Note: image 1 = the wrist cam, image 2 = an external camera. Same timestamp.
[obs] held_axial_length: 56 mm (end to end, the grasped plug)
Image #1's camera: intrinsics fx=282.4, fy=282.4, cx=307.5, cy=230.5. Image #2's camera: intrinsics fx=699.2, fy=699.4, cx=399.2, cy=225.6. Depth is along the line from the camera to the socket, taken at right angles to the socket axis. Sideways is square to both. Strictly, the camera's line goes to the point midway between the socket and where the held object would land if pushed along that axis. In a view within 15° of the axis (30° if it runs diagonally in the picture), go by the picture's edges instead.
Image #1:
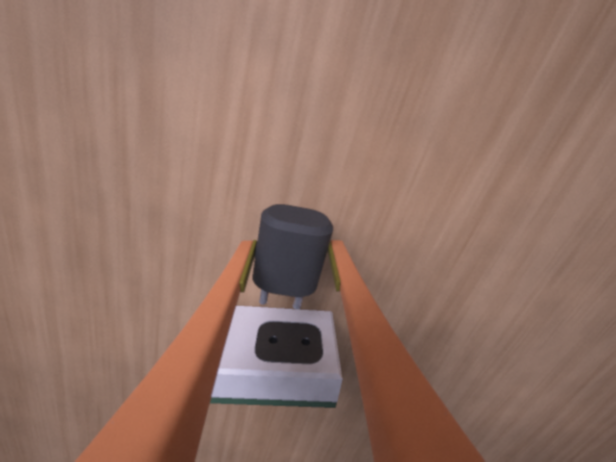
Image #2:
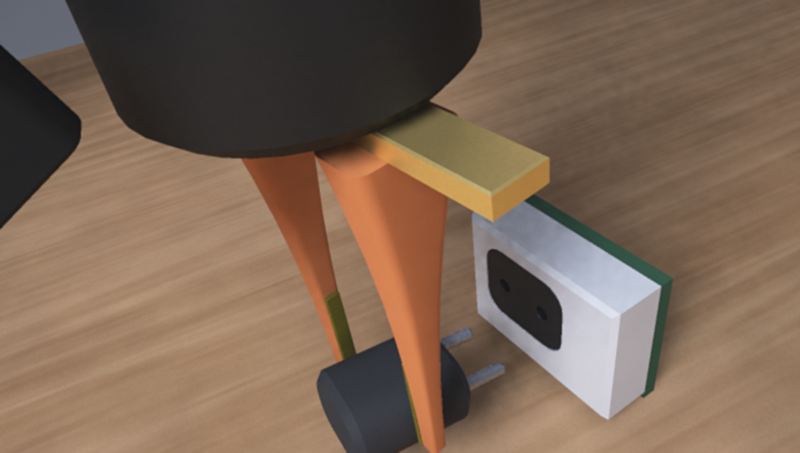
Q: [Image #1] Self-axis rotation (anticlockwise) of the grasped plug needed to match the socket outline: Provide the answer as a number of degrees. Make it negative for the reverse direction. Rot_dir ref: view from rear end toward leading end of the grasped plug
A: 0

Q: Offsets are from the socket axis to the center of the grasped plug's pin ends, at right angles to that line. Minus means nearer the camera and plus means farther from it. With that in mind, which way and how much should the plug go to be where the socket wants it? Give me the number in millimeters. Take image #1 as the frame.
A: -2.8 mm

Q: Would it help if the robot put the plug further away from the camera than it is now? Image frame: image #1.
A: No

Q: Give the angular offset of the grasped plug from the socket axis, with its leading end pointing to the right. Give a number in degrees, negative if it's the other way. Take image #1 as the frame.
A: -6

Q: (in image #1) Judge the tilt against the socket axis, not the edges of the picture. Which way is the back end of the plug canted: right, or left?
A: It's canted right.

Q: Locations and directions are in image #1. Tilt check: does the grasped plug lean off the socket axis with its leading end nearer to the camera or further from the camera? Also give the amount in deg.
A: 2° further

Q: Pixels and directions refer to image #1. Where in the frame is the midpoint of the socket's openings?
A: [289, 340]

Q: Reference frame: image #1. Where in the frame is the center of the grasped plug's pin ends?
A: [279, 304]

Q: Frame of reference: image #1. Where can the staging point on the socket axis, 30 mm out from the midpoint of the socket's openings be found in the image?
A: [293, 299]

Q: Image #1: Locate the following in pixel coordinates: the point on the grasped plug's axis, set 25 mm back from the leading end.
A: [287, 268]

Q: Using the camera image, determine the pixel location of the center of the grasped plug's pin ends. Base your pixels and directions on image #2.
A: [485, 349]

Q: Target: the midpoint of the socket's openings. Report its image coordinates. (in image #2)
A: [522, 299]

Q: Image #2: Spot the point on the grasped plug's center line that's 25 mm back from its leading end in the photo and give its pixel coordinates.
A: [422, 379]

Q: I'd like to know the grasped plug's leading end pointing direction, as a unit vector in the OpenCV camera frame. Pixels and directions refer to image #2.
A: [0.87, -0.34, 0.35]

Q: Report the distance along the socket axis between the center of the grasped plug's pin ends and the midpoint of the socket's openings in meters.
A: 0.0236 m

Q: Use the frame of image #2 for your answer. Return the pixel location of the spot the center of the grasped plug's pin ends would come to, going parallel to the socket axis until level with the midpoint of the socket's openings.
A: [536, 316]

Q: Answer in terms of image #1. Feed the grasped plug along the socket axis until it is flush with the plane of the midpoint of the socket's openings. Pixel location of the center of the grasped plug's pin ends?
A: [277, 336]

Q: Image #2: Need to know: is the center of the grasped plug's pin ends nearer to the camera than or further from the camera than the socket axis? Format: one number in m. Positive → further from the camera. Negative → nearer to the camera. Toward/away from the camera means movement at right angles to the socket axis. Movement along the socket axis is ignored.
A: -0.0019
